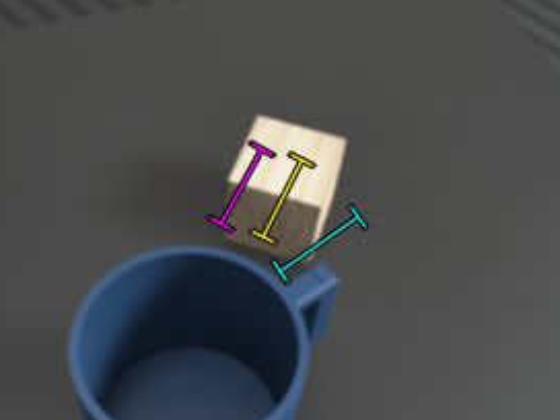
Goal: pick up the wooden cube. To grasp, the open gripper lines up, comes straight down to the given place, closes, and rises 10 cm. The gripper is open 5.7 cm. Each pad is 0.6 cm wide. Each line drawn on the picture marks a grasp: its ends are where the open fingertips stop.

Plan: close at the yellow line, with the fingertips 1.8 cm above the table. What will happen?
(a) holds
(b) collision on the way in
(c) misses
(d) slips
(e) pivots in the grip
a
